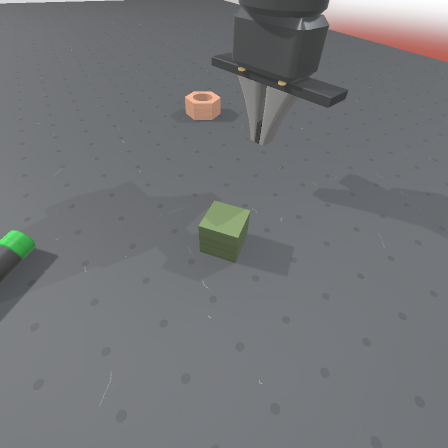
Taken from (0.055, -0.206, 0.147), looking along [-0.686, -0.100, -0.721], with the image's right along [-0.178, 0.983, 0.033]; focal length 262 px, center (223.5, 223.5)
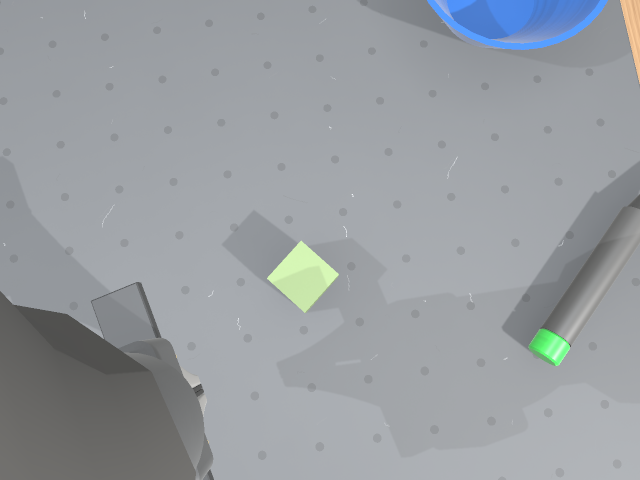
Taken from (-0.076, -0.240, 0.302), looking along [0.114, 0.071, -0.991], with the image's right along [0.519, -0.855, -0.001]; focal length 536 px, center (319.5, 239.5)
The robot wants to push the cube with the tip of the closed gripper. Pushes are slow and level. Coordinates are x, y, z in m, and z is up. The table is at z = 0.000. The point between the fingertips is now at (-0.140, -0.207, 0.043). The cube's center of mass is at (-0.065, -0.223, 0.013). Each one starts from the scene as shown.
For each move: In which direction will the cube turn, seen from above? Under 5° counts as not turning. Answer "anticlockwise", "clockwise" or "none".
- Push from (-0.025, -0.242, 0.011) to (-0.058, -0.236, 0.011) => clockwise
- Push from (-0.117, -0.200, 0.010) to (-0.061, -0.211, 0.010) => clockwise
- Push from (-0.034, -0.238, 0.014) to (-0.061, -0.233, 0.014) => clockwise
